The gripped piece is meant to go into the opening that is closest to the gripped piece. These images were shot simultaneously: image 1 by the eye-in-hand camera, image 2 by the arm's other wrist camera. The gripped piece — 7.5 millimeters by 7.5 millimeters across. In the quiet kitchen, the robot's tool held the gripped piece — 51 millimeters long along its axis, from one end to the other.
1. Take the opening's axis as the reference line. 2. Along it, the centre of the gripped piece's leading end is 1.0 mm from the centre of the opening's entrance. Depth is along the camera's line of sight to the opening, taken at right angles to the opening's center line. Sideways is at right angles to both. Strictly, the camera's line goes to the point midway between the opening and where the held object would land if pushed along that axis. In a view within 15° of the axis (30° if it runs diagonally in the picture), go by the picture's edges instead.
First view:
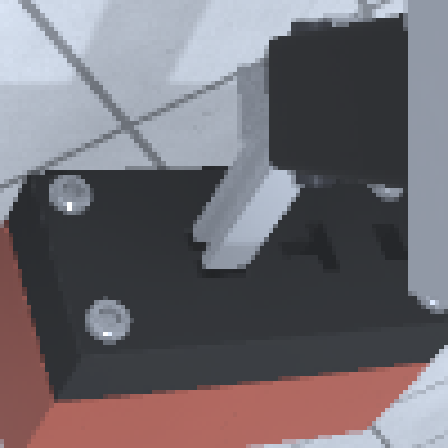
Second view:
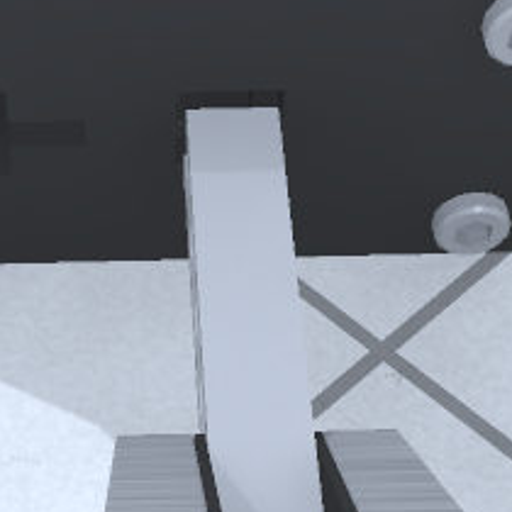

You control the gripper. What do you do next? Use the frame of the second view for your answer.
It's lined up and straight, so guide it straight in.
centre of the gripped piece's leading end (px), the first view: x=218, y=248
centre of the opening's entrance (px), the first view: x=216, y=253
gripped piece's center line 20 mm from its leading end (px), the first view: x=267, y=174
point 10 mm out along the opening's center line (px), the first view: x=240, y=217
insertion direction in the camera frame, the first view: [-0.24, 0.64, 0.73]
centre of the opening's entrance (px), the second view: x=229, y=129
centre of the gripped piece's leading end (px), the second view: x=229, y=140
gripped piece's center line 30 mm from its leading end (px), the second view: x=255, y=439
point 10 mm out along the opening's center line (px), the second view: x=236, y=219
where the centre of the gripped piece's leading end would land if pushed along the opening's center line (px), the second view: x=228, y=131
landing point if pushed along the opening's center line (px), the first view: x=216, y=252
